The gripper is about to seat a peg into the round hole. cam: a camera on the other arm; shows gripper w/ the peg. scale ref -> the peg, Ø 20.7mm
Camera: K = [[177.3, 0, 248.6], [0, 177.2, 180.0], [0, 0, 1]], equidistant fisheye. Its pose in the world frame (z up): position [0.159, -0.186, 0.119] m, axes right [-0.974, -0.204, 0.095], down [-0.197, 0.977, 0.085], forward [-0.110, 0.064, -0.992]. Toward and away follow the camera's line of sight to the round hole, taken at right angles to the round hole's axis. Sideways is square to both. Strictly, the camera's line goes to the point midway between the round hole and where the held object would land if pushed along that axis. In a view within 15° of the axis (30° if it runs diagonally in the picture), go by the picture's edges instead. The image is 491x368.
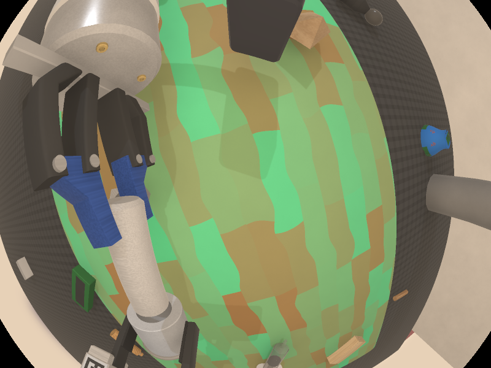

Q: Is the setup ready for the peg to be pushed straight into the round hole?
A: Yes. It's lined up and straight, so push it straight in.
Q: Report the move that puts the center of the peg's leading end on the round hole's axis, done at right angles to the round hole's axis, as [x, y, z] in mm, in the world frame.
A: [-0.2, 0.0, 0.0]
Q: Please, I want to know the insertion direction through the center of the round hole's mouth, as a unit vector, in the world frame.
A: [-0.24, 0.97, -0.04]
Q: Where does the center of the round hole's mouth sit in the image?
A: (153, 308)
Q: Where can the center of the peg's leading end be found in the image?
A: (151, 305)
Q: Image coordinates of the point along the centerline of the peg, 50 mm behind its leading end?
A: (123, 218)
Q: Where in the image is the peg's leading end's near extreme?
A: (156, 315)
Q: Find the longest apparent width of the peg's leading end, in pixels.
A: 29 px
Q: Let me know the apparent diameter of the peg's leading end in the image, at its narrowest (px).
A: 20 px
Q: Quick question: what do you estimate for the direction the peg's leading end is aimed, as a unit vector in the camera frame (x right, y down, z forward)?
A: [0.03, 0.99, 0.12]
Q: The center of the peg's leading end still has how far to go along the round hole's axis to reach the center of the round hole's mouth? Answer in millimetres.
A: 3 mm
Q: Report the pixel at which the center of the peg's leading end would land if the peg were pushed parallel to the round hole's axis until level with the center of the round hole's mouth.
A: (153, 308)
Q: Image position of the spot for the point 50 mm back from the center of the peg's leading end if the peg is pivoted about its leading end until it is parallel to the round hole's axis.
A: (123, 218)
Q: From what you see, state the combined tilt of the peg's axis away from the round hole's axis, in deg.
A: 0 degrees
